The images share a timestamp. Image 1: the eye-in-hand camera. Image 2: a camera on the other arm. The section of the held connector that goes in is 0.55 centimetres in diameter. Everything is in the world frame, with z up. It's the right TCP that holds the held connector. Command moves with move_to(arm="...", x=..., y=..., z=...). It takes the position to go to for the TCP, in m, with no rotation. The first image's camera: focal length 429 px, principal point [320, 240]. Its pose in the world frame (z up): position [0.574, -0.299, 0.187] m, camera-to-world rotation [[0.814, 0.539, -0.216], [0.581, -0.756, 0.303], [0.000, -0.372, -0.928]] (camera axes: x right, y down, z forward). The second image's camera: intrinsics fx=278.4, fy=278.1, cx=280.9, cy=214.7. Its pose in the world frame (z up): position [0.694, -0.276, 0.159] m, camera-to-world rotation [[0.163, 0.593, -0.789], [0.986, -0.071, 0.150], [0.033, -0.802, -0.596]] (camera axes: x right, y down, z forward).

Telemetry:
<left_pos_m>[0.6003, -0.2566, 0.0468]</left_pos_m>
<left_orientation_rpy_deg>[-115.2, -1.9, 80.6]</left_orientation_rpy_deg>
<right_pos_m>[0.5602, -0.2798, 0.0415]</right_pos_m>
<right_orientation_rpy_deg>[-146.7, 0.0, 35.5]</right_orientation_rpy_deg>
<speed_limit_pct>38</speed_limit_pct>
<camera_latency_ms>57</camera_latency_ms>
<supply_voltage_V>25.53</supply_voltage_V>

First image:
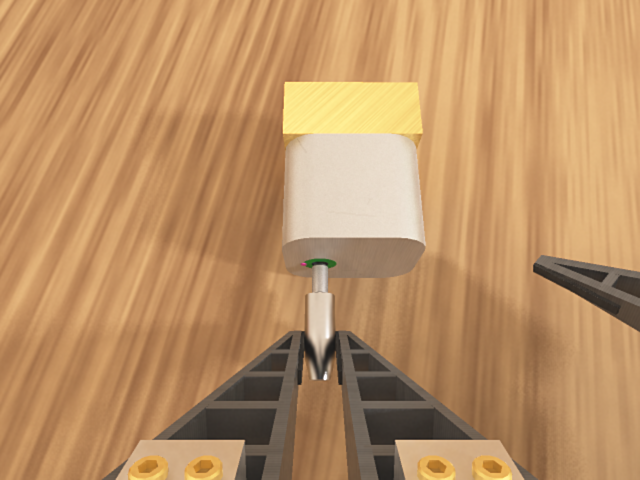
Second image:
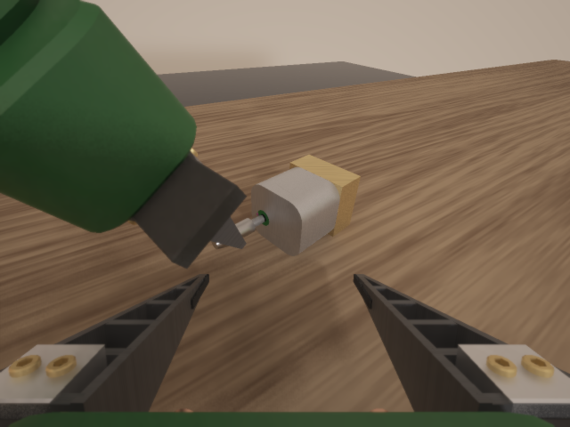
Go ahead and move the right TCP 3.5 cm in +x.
move_to(arm="right", x=0.5952, y=-0.2798, z=0.0415)
